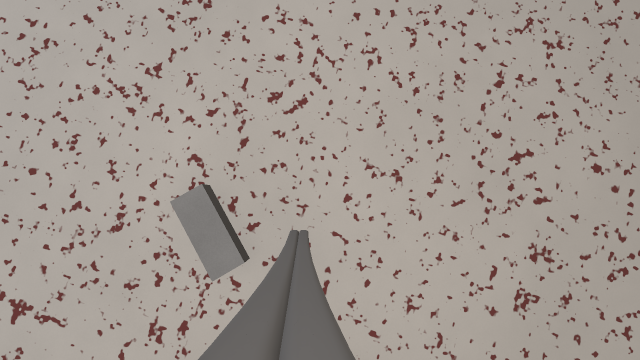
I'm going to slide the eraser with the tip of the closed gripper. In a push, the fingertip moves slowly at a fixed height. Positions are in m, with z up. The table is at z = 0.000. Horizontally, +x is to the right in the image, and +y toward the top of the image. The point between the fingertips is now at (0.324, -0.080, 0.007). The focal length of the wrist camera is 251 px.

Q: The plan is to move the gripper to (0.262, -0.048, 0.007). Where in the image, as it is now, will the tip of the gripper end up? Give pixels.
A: (193, 183)

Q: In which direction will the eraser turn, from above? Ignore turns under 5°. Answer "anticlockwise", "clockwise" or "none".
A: anticlockwise
